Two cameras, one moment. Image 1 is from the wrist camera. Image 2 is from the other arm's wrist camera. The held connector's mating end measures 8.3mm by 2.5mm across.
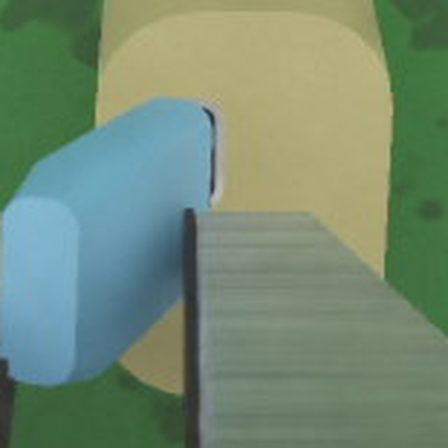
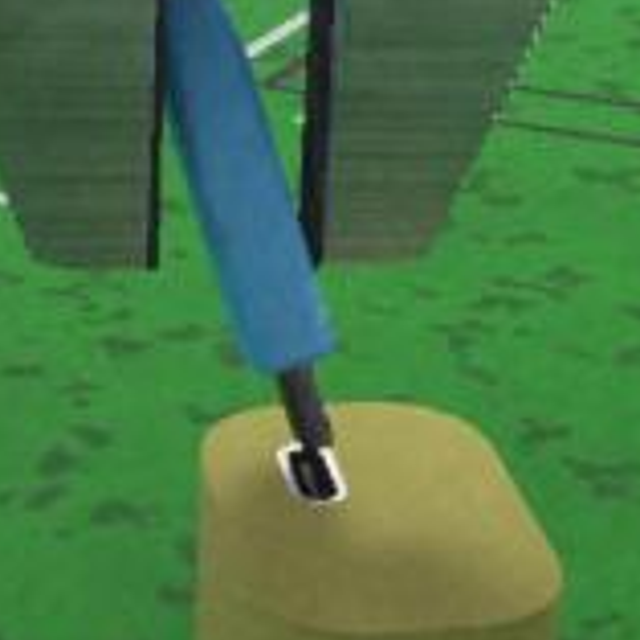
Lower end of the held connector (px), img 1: (197, 174)
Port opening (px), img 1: (196, 154)
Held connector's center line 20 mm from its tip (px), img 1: (115, 234)
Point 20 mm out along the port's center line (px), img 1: (199, 290)
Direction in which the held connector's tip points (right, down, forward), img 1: [0.29, -0.16, 0.94]
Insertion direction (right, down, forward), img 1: [0.00, -0.44, 0.90]
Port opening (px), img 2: (312, 474)
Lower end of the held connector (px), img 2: (314, 440)
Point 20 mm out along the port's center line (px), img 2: (325, 228)
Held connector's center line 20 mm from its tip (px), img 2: (236, 188)
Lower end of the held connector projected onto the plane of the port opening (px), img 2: (312, 474)
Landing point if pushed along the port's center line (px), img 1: (196, 156)

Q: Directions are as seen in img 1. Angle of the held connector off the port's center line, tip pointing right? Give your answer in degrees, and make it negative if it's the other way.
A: 17

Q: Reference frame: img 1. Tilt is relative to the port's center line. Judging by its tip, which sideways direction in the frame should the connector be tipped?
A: Left

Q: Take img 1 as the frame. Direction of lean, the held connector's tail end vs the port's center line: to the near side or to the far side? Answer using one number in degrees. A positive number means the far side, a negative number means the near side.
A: -17

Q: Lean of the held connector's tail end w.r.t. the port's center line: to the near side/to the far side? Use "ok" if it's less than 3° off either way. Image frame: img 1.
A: Near side

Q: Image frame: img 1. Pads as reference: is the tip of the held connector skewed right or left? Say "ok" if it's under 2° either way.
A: Right
